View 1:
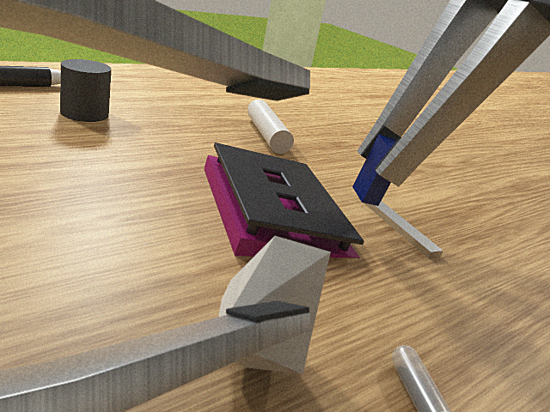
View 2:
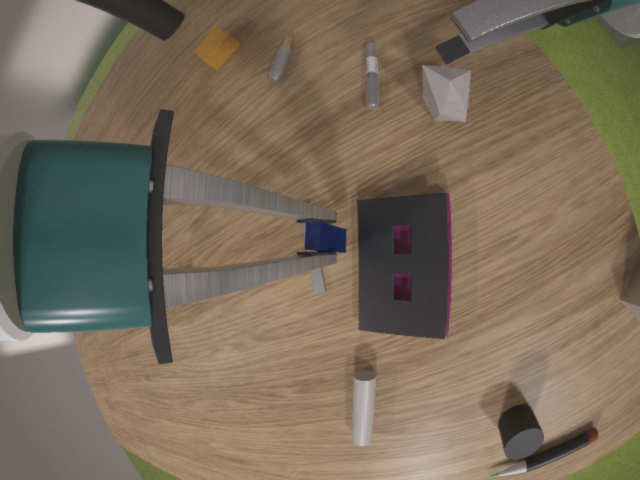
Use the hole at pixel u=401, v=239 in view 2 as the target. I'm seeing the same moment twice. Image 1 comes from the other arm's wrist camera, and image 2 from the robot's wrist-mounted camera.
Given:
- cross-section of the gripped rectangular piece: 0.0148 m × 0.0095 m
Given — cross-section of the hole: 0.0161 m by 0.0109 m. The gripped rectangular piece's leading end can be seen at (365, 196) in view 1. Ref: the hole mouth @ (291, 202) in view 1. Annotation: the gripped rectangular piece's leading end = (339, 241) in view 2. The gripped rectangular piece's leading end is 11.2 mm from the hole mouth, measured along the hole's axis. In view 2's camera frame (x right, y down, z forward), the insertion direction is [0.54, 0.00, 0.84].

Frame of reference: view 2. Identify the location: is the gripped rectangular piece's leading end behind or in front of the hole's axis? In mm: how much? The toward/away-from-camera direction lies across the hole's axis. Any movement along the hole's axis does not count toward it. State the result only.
37.1 mm behind
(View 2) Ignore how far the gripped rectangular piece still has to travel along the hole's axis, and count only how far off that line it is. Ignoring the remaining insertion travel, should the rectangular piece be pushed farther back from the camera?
No.
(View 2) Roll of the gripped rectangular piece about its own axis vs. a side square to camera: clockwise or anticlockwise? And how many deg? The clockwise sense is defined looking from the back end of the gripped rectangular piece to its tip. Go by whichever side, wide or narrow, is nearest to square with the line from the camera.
9° anticlockwise
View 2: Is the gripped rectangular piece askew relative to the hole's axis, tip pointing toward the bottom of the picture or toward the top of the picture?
down
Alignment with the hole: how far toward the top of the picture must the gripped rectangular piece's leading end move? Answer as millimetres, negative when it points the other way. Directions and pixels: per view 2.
+0.9
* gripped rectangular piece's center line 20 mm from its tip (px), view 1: (382, 162)
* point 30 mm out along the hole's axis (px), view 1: (313, 146)
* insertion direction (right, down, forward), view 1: [-0.33, 0.86, 0.38]
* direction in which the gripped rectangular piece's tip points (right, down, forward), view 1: [-0.35, 0.81, 0.46]
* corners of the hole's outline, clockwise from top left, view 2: (393, 226), (410, 225), (410, 252), (393, 252)
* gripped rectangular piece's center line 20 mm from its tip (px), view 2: (322, 237)
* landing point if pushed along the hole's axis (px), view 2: (347, 240)
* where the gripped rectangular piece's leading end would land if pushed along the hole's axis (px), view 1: (356, 215)
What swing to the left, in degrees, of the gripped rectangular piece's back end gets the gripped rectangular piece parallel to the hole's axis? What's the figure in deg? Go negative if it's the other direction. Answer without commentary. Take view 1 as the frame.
+2
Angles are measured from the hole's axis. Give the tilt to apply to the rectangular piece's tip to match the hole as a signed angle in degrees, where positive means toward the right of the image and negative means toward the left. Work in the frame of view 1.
+2°
